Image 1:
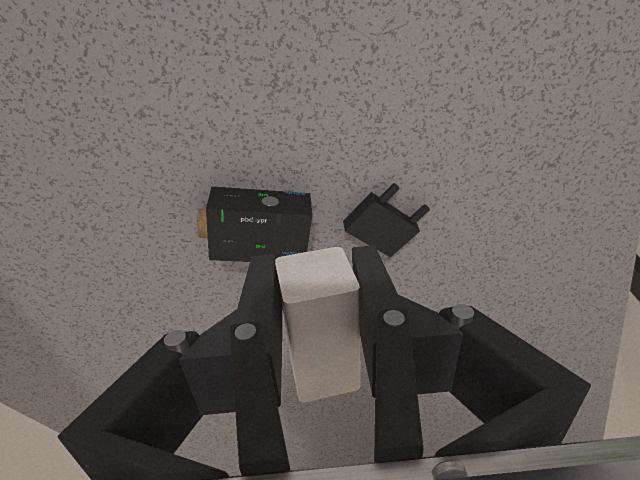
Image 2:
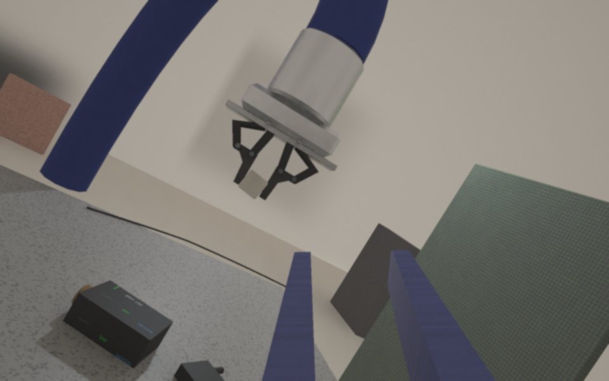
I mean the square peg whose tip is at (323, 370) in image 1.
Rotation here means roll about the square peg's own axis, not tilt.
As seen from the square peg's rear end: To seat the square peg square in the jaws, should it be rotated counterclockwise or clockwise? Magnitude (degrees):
clockwise, 9°
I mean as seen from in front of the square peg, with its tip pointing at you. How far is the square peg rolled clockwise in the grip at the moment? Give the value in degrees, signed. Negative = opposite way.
+9
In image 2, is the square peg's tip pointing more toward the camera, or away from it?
toward
